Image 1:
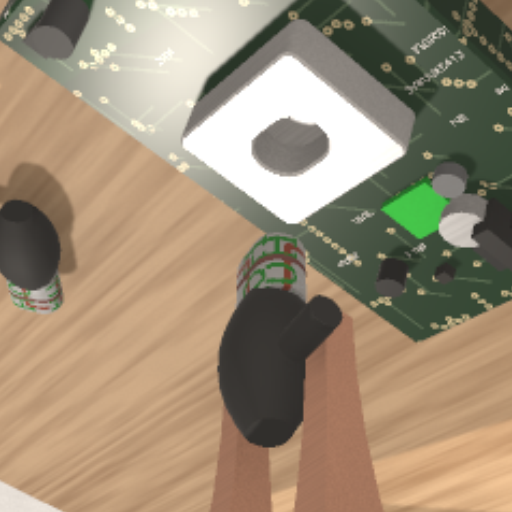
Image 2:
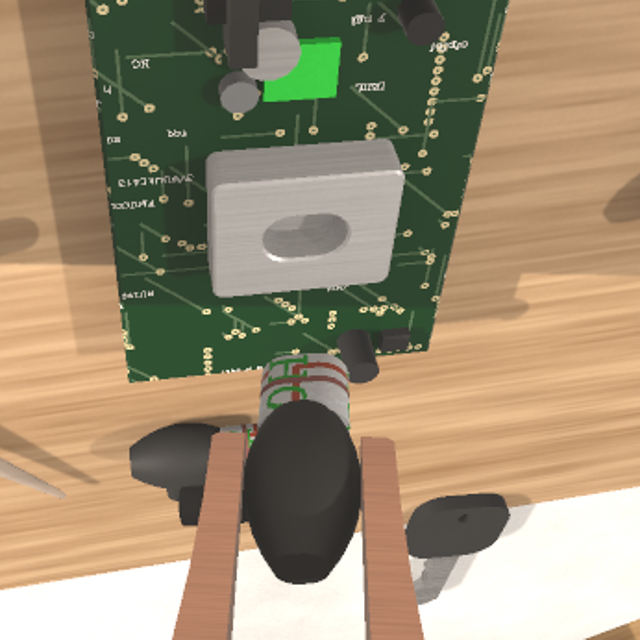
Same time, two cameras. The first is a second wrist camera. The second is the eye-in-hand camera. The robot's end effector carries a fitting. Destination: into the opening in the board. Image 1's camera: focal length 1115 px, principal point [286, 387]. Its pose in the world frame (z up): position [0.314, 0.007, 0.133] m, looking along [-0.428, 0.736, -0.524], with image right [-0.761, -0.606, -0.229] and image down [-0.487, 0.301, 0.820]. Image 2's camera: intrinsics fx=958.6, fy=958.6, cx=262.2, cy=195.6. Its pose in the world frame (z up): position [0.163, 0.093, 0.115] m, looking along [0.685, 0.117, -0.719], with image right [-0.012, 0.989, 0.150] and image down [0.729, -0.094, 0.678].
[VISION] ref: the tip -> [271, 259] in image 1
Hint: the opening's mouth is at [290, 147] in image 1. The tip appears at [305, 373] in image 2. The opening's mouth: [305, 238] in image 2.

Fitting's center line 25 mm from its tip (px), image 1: [269, 417]
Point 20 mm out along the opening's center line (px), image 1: [256, 253]
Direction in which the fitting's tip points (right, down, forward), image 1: [0.00, -0.80, 0.60]
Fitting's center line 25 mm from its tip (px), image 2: [301, 549]
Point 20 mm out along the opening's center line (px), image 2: [334, 349]
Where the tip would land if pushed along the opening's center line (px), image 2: [275, 240]
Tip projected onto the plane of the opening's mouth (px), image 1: [310, 133]

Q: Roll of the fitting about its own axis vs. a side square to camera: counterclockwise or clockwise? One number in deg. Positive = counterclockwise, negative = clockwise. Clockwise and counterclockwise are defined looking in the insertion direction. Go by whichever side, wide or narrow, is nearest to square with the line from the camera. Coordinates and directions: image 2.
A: 9

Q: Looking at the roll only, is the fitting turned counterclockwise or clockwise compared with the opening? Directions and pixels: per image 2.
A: Counterclockwise

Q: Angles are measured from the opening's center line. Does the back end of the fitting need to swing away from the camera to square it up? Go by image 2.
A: Yes

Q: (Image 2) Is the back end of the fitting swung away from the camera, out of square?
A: No

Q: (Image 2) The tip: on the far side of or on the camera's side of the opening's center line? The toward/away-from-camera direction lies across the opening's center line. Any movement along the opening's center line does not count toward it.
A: Camera's side

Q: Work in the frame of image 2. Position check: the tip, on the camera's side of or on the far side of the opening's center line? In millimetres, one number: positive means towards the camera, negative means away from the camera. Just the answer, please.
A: 1

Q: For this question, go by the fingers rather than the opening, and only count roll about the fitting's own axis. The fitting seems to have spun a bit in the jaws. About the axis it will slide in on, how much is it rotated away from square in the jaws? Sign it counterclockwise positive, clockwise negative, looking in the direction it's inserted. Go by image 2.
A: 9°

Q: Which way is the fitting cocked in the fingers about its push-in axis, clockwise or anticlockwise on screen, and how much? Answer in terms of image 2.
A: anticlockwise, 9°
